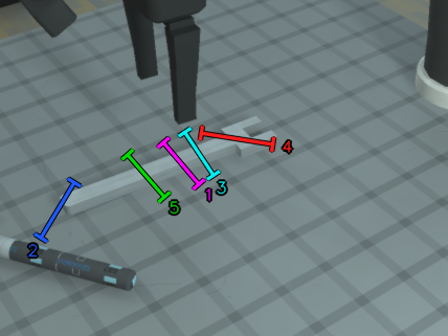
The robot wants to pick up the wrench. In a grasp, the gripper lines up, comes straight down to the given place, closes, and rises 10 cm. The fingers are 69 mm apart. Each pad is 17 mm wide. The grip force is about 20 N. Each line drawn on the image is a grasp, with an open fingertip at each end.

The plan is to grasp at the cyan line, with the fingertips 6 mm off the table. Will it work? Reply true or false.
true
